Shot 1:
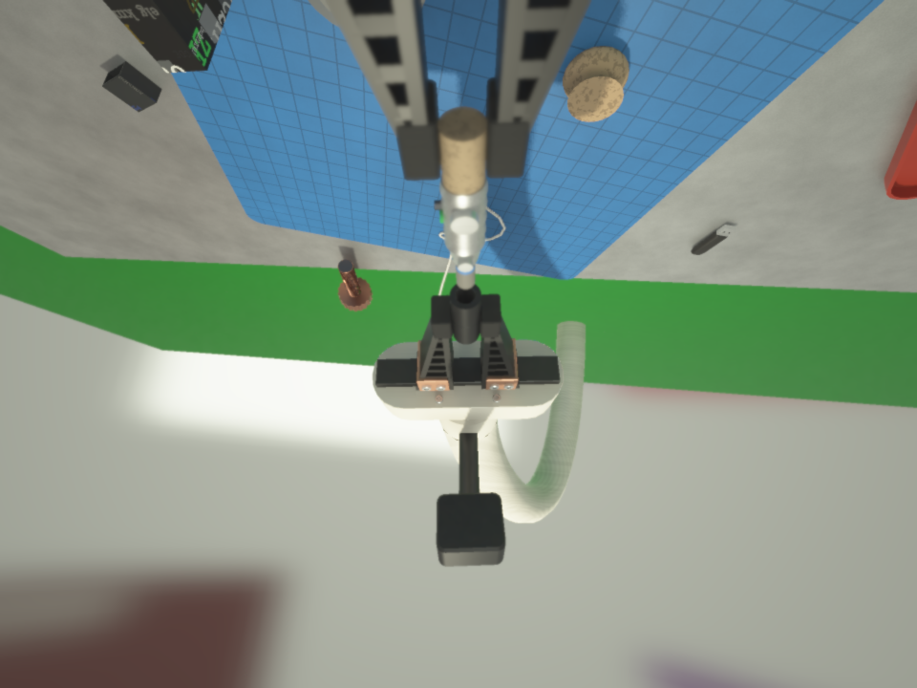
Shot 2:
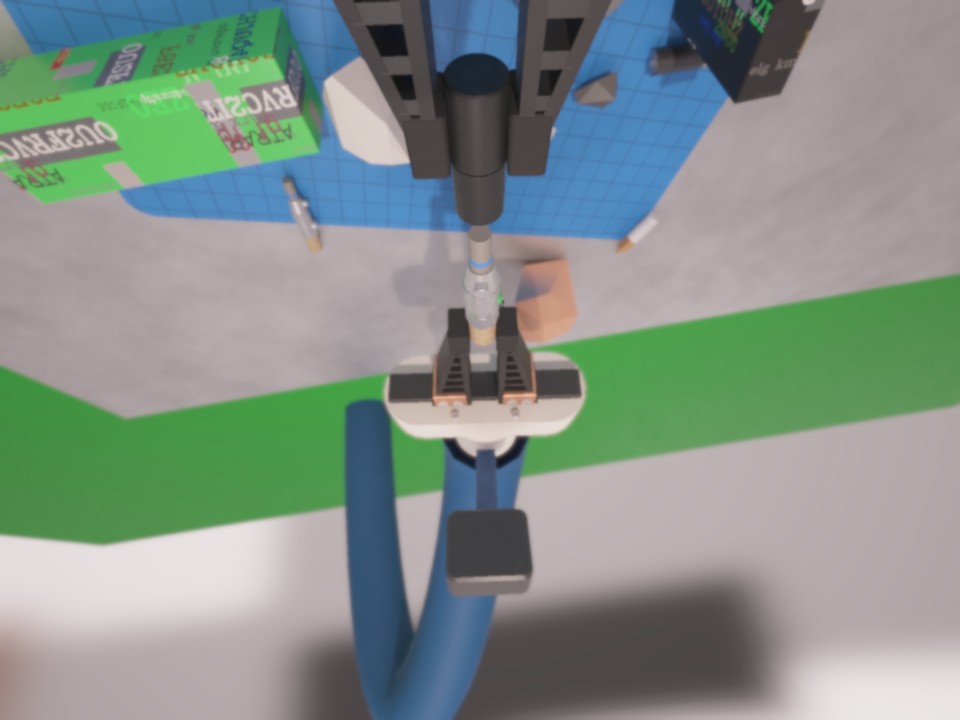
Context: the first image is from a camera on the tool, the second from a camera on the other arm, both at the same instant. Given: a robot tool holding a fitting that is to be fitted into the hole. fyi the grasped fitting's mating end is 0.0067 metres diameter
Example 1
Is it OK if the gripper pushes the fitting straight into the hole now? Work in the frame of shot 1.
Yes. It's lined up and straight, so slide it straight in.
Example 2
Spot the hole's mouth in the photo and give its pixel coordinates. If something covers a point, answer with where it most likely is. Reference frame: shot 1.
(465, 295)
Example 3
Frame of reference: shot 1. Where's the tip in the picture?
(465, 281)
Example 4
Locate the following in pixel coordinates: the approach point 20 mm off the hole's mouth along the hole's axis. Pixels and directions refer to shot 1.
(464, 265)
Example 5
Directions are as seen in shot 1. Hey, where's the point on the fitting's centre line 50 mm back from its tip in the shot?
(463, 176)
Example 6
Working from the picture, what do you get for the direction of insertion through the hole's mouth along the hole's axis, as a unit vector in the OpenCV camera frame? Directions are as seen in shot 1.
[0.03, 0.39, 0.92]
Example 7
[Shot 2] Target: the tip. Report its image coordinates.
(479, 233)
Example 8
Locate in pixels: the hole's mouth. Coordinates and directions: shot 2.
(479, 206)
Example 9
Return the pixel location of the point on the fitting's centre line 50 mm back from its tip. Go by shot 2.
(482, 316)
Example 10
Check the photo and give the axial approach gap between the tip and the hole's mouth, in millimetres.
10.3 mm
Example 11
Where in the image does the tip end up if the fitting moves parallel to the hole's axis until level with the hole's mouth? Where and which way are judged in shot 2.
(479, 207)
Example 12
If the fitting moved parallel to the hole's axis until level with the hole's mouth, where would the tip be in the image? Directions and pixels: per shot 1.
(466, 295)
